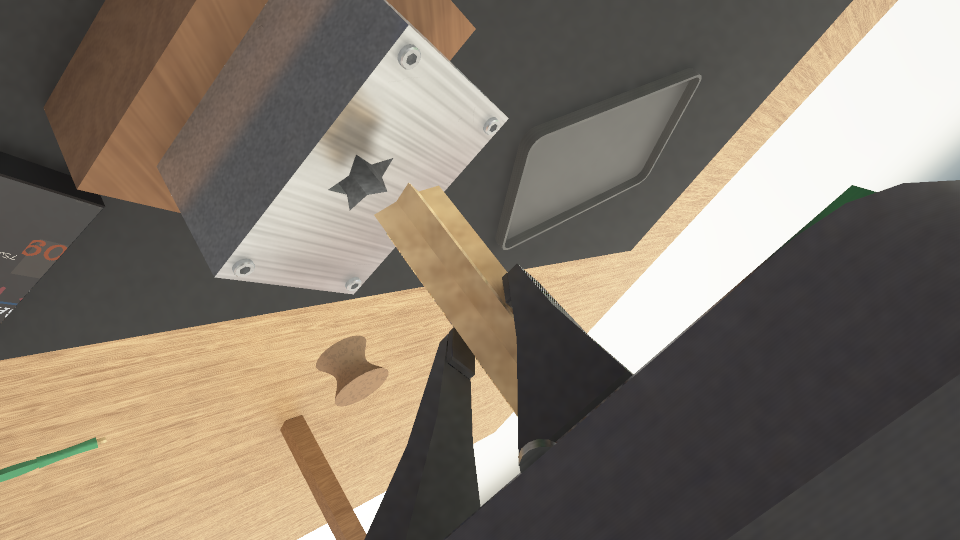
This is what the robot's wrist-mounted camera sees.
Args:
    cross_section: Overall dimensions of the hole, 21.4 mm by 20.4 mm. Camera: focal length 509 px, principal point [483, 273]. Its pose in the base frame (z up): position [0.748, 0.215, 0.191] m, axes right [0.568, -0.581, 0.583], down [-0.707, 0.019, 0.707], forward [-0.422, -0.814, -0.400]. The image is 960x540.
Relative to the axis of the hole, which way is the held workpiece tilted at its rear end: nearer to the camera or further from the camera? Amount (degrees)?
further, 6°
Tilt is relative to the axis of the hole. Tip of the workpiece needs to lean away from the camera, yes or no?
Yes
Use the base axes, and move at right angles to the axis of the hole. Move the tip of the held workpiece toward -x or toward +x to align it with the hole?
-x
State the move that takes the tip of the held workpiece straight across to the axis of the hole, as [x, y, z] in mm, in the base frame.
[-4.1, 3.4, 0.0]
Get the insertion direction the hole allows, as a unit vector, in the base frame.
[0.00, 0.00, -1.00]
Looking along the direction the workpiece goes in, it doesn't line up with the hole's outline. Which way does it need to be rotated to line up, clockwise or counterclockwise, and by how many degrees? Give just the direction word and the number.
counterclockwise 6
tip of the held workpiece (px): [406, 207]
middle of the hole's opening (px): [363, 181]
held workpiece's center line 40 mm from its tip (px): [489, 317]
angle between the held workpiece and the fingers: 55°
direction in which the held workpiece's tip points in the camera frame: [-0.58, -0.76, 0.30]
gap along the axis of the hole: 16 mm
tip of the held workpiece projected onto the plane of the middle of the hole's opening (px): [378, 172]
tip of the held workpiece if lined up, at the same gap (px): [390, 217]
